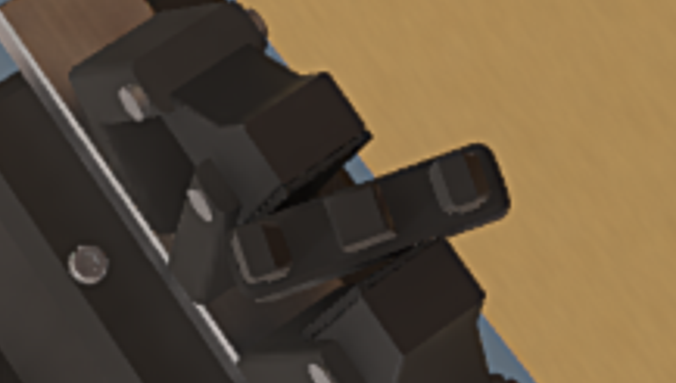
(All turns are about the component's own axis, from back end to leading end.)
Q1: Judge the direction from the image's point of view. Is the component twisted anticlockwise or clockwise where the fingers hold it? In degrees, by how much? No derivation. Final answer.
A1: Clockwise, 16°
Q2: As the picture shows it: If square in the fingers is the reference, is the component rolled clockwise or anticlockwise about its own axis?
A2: Clockwise
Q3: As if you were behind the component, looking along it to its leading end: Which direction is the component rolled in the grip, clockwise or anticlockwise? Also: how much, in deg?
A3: Anticlockwise, 16°
